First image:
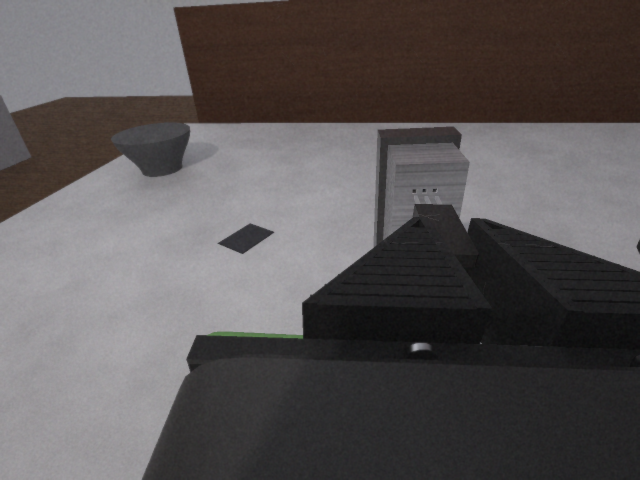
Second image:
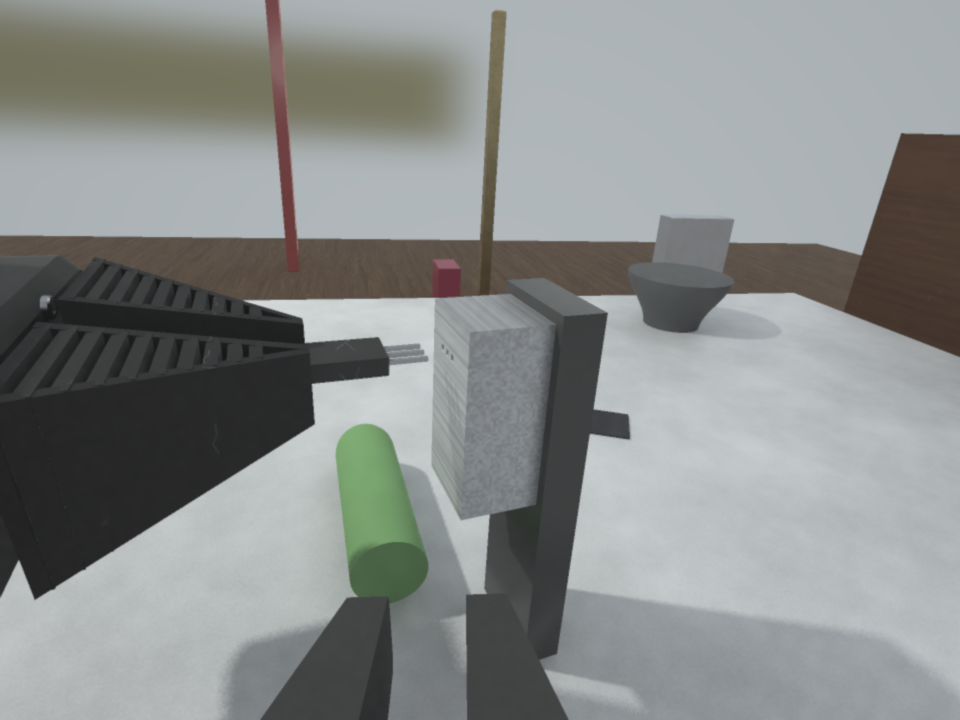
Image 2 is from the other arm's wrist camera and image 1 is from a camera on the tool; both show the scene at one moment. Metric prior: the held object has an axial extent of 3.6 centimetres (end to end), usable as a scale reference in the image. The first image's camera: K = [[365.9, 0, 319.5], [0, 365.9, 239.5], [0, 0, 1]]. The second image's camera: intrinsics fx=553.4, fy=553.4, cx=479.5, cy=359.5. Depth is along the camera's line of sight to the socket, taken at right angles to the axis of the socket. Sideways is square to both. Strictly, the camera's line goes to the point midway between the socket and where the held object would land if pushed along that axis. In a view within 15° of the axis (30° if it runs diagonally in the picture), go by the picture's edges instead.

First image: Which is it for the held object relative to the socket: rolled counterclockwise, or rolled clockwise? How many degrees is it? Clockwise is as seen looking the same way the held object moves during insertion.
3° clockwise
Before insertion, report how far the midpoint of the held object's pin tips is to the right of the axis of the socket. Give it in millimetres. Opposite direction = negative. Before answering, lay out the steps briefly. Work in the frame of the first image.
Tip at [426, 197], socket at [424, 191]
Gap along the axis ≈ 5.5 mm
Pushed straight in, it lands at [422, 190]
Its miss has a component of 1.5 px left
Scale that way ≈ 3.0 px/mm
Offset = 1.5 / 3.0 = 0.5 mm
So: -0.5
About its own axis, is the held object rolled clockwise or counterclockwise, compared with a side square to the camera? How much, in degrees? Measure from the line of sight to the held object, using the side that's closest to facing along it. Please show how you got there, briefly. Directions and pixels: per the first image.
Across its tip, its midline runs from [413, 197] to [438, 197]
Square to the camera, that would run from [414, 202] to [437, 192]
So it's rolled about 29° clockwise
So: 29° clockwise
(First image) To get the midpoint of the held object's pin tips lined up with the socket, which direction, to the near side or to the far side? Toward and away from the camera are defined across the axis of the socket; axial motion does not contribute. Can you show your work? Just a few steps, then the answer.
The first image: tip at [426, 197], socket at [424, 191]
The second image: tip at [423, 352], socket at [447, 352]
Let g be the gap along the axis, d the offset away from the first image's camera, and s the offset to the right in the first image
s ≈ -0.5 mm
In the first image it looks 2.0 mm out along the axis: 0.48 g + 0.88 d = 2.0
In the second image it looks 5.4 mm out along the axis: 0.95 g - 0.03 d - 0.3 s = 5.4
Solving: g = 5.5 mm, d = -0.7 mm
So: Far side
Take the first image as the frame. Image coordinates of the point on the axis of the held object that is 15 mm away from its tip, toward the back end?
[435, 219]
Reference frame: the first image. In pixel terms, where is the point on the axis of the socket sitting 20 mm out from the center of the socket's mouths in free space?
[438, 219]
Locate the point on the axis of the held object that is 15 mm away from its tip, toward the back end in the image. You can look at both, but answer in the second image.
[358, 358]
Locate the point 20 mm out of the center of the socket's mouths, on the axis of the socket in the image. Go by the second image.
[362, 361]
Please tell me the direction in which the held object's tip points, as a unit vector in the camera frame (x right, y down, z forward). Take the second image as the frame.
[0.94, -0.09, 0.34]
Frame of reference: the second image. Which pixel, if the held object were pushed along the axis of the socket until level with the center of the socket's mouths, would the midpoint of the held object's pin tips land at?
[446, 350]
